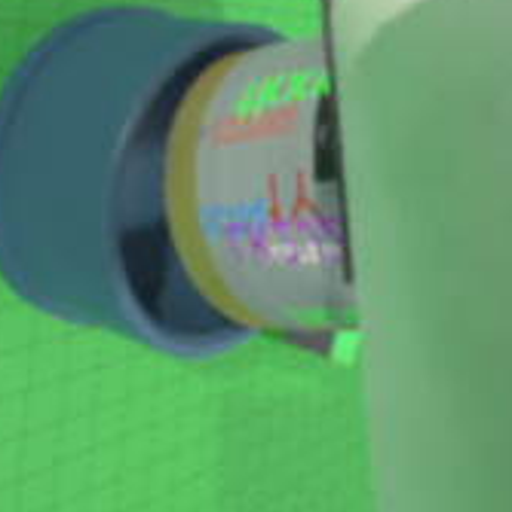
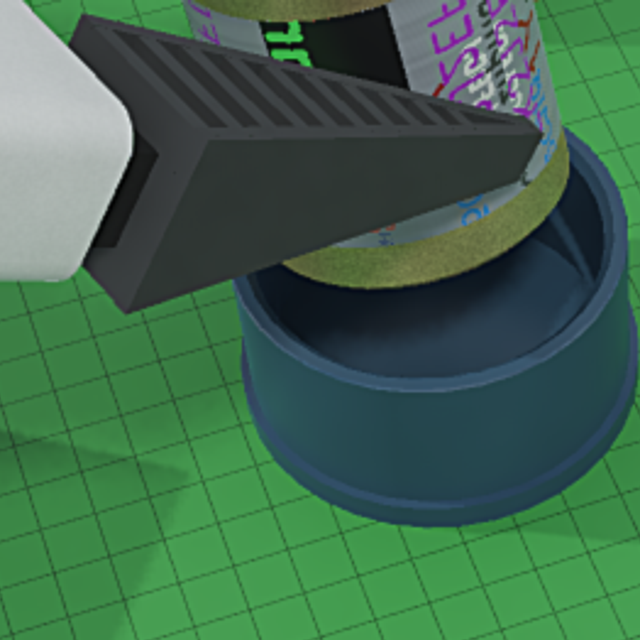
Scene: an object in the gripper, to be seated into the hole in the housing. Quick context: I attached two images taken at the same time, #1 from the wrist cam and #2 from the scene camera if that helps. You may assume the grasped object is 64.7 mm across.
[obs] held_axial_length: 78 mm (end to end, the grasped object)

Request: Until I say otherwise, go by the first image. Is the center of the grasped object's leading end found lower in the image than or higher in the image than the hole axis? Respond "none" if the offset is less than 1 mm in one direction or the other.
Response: higher
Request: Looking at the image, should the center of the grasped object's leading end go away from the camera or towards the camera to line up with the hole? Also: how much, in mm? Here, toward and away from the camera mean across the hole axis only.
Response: 2 mm away
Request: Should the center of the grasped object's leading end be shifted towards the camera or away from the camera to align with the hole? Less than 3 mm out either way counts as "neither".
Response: neither
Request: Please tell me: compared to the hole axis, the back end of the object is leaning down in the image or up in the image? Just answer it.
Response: up
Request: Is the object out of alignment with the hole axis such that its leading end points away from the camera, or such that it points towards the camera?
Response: away
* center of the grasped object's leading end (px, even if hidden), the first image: (264, 185)
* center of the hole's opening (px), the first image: (236, 188)
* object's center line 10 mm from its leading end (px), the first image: (296, 182)
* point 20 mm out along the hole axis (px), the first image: (302, 203)
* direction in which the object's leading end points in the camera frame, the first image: [-0.74, 0.17, 0.64]
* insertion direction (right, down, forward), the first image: [-0.80, -0.08, 0.59]
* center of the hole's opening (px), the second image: (428, 233)
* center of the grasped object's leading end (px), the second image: (416, 195)
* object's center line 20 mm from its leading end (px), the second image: (393, 113)
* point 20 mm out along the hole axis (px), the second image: (421, 166)
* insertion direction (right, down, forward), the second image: [-0.03, 0.56, 0.83]
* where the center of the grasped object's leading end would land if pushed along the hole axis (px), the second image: (419, 226)
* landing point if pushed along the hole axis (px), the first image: (234, 179)
